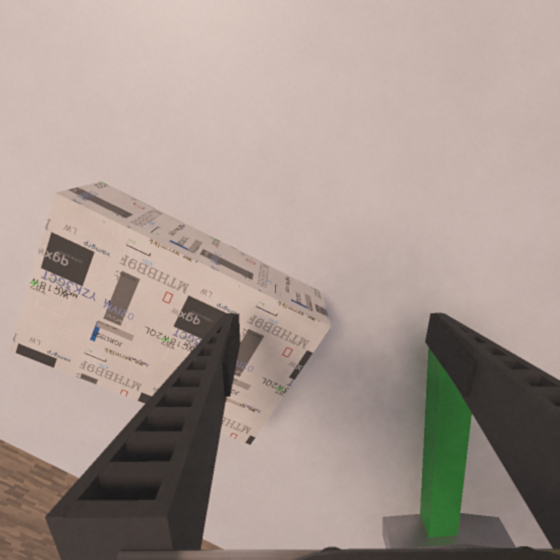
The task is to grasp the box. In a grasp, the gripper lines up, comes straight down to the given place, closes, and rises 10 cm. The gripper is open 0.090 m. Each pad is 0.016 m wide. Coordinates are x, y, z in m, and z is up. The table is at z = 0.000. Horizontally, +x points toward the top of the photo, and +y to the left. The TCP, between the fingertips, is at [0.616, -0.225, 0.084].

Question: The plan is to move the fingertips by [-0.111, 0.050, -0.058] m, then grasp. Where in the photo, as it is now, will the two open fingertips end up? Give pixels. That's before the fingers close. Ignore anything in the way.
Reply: [187, 417] and [306, 417]

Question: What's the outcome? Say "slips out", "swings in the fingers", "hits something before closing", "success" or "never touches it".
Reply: slips out
